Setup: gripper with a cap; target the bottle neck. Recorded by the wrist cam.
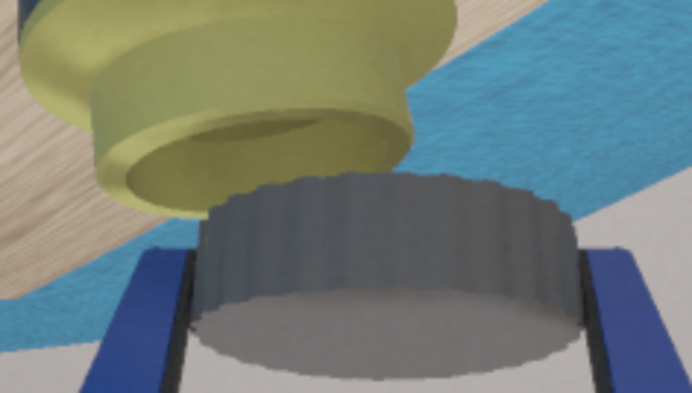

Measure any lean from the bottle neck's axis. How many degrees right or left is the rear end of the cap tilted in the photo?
11° left.
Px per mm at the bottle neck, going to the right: 6.5
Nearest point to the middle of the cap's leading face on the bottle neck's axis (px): (273, 265)
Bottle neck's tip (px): (257, 170)
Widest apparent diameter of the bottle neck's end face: 309 px
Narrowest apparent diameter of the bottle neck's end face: 103 px
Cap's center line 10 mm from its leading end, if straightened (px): (400, 307)
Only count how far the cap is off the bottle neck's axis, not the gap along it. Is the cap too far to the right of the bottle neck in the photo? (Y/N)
Y
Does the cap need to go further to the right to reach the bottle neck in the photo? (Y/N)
N
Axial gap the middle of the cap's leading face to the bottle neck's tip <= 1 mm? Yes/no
No
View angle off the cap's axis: 71 degrees
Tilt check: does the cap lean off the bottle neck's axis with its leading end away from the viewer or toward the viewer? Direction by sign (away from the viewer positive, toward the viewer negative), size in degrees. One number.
+5
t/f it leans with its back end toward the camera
true
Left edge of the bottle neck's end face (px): (106, 192)
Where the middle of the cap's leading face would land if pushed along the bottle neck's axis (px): (367, 149)
